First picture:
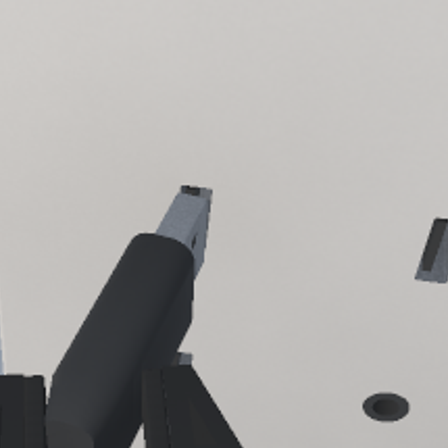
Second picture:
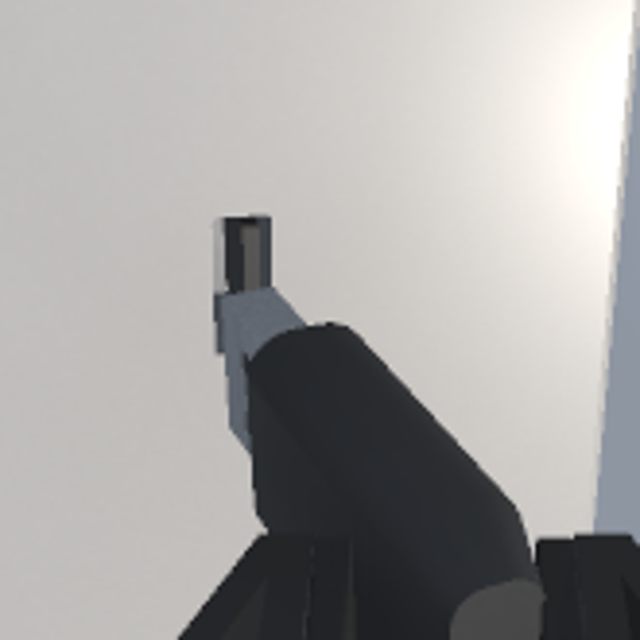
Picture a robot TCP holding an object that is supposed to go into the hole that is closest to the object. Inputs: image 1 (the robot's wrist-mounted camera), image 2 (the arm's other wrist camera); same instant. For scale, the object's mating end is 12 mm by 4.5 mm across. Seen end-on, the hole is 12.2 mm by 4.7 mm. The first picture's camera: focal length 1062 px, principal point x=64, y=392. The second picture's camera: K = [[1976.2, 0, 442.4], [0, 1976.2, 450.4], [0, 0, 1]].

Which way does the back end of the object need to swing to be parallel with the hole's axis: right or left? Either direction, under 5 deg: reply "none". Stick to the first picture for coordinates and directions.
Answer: right
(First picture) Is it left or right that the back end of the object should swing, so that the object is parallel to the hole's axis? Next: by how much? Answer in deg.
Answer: 11.2 deg right
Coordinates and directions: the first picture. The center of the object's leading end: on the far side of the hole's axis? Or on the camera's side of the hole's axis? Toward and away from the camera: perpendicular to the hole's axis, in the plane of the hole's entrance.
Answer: camera's side
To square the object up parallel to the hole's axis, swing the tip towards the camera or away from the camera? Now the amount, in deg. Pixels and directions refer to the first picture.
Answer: 0.8 deg away
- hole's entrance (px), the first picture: x=193, y=218
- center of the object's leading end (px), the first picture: x=191, y=227
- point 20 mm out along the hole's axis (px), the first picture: x=173, y=313
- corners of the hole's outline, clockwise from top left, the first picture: x=180, y=184, x=212, y=188, x=205, y=250, x=175, y=246
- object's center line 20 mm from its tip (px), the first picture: x=141, y=320
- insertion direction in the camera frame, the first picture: [0.21, -0.76, 0.62]
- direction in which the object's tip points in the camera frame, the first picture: [0.40, -0.71, 0.58]
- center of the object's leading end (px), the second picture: x=250, y=358
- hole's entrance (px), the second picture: x=242, y=286
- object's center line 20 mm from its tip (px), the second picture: x=347, y=478
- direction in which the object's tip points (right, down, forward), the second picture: [-0.42, -0.47, 0.78]
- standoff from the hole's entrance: 5.9 mm
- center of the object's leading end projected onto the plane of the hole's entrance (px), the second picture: x=239, y=325
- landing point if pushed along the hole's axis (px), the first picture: x=197, y=200
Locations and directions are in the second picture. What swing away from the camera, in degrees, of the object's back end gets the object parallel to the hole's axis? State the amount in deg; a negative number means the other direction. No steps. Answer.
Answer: -3.4
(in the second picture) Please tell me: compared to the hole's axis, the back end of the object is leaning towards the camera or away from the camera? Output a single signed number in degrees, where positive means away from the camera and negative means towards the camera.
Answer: 3.4
